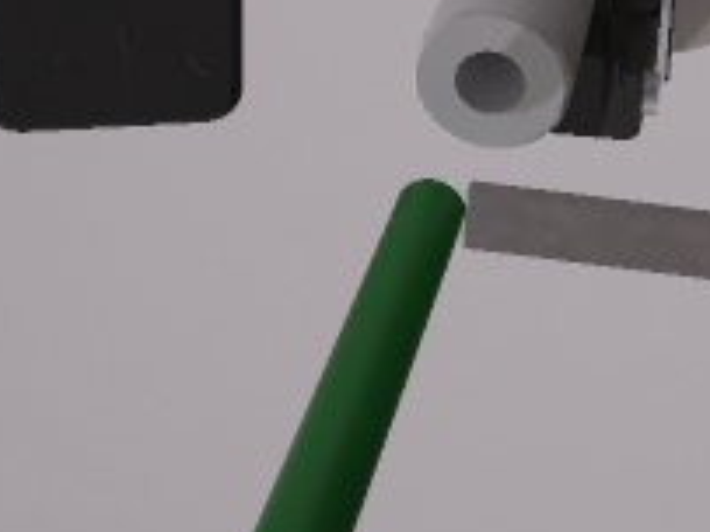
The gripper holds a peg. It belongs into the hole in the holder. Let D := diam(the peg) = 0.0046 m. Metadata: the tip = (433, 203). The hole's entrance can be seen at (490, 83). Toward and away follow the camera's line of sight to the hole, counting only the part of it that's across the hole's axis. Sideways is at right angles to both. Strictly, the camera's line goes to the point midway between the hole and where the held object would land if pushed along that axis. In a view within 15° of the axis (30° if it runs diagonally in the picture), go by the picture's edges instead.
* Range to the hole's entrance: 9.4 cm
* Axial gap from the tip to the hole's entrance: 3.8 mm
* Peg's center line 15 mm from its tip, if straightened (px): (374, 358)
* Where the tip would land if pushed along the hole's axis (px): (445, 171)
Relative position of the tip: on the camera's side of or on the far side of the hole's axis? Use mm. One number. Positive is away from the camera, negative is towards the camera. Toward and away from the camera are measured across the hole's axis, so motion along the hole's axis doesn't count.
7.8
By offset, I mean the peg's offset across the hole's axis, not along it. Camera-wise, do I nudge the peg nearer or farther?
nearer
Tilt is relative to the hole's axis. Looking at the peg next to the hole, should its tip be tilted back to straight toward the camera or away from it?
Its tip should be tilted back away from the camera.
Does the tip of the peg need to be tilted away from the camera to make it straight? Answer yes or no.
yes
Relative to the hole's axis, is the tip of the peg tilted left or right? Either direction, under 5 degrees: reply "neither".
neither
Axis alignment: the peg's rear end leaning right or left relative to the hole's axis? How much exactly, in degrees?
0 degrees
